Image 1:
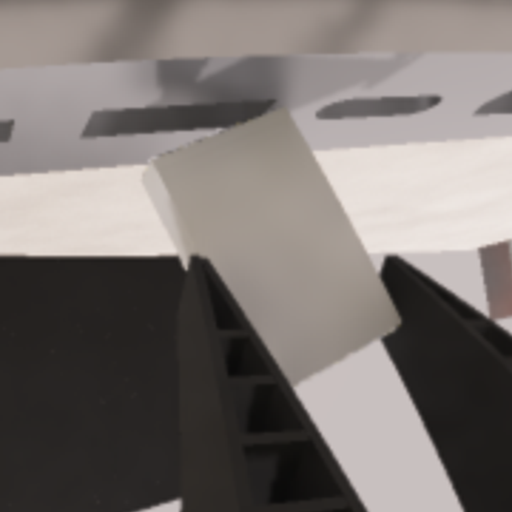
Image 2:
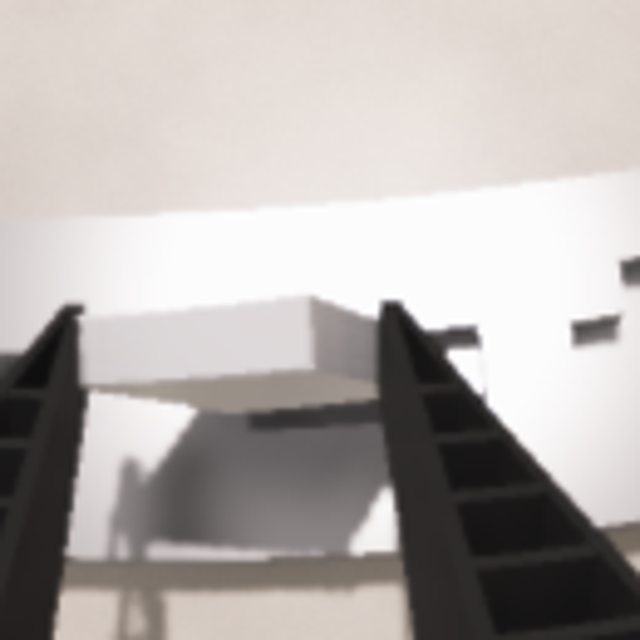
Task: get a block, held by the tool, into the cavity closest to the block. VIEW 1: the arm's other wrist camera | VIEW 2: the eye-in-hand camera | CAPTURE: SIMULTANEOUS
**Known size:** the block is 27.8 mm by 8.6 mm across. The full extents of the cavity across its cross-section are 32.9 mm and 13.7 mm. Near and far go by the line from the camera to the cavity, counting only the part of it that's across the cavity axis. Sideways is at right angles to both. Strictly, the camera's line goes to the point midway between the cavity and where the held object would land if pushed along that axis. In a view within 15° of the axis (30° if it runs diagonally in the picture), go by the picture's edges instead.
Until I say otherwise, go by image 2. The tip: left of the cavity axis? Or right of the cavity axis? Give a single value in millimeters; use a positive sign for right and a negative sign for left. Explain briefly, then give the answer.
Tip at [323, 375], cavity at [366, 378]
Gap along the axis ≈ 4.5 mm
Pushed straight in, it lands at [325, 382]
Its miss has a component of 41.2 px left
Scale that way ≈ 7.22 px/mm
Offset = 41.2 / 7.22 = 5.7 mm
Answer: -5.7
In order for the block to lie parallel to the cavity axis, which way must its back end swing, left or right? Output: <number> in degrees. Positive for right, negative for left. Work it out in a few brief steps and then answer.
Tip at [323, 375]
30 mm back along its center line: [236, 355]
If it were straight, that would be at [307, 317]
The difference has a component of 74.0 px left
At about 8.65 px/mm, that's 74.0 / 8.65 = 8.6 mm
Its back end leans asin(8.6 / 30) = 17° that way, so its tip points right
Answer: 17
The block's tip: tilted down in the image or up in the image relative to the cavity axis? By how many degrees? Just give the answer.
up, 7 degrees
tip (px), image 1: [213, 141]
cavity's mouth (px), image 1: [178, 119]
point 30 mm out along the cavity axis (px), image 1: [206, 291]
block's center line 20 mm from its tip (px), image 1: [268, 242]
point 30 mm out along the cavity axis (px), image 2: [358, 322]
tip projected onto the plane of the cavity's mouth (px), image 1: [208, 116]
